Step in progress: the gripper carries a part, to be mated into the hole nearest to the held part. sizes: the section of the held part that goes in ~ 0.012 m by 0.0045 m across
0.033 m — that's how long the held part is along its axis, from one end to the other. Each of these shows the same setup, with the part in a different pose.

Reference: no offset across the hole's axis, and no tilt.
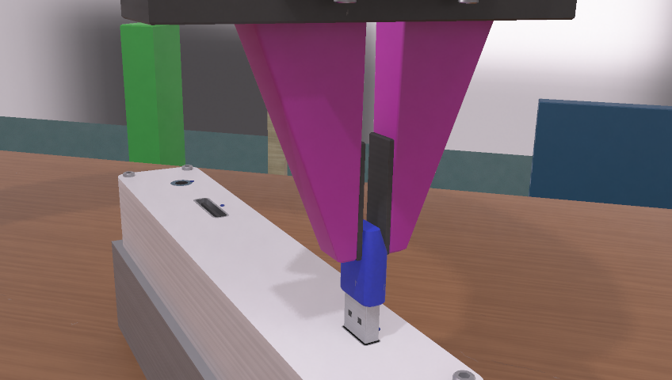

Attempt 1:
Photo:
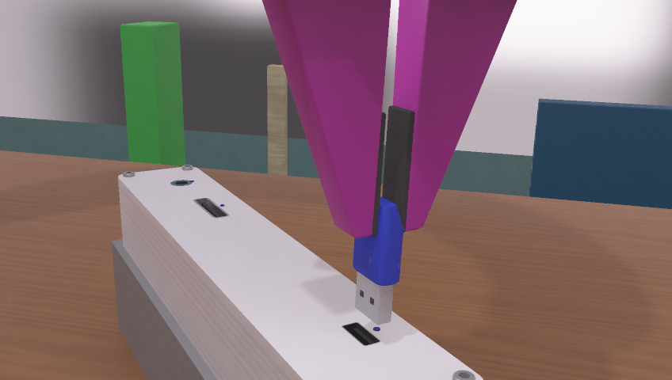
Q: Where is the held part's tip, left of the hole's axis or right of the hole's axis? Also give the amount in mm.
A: 3 mm right
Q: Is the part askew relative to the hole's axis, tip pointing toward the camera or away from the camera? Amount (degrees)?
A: 1° toward
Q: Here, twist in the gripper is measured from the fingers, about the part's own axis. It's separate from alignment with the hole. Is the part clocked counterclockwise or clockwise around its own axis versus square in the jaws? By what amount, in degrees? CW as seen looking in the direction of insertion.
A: 0°
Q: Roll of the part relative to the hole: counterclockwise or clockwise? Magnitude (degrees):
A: 0°
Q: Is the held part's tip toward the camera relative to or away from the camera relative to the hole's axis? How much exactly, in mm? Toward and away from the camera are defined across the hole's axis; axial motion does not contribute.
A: 4 mm toward
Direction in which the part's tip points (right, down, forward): [-0.05, 0.96, 0.27]
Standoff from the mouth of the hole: 8 mm

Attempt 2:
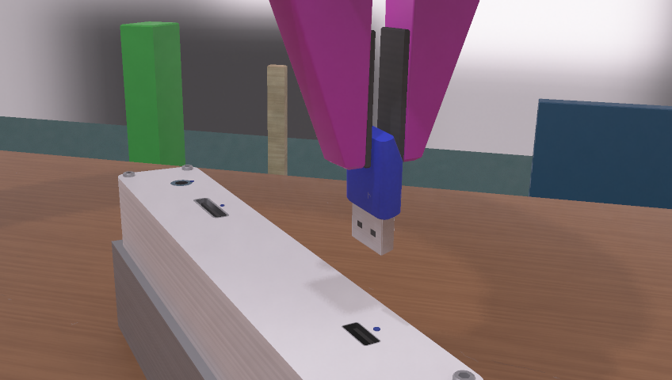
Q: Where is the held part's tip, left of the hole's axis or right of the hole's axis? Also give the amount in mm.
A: 2 mm right
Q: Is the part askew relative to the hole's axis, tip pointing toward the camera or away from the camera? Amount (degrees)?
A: 14° away
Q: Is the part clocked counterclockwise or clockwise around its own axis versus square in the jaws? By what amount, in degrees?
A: 9° counterclockwise
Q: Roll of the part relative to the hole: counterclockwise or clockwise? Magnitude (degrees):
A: 10° counterclockwise
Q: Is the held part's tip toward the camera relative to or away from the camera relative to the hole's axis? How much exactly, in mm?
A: 4 mm toward
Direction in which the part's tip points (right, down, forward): [0.01, 0.86, 0.51]
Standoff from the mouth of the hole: 29 mm

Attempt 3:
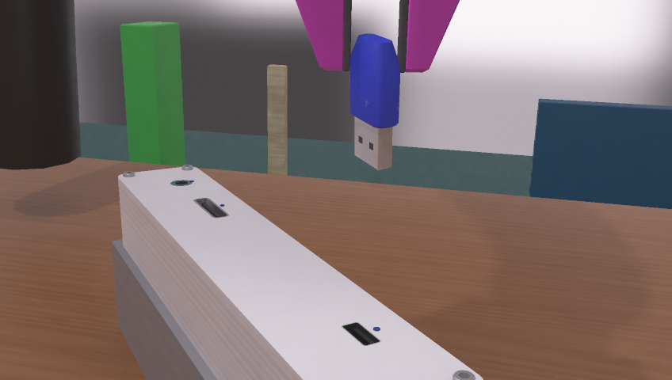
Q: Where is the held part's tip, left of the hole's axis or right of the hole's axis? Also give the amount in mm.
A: 2 mm right
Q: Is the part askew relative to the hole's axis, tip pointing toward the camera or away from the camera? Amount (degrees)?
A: 9° away
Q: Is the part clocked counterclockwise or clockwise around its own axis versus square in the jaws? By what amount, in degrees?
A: 31° counterclockwise
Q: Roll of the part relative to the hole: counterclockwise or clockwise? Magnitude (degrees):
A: 0°
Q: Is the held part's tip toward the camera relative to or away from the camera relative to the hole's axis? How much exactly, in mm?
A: 1 mm away
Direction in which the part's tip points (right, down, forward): [0.01, 0.90, 0.43]
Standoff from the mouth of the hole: 51 mm
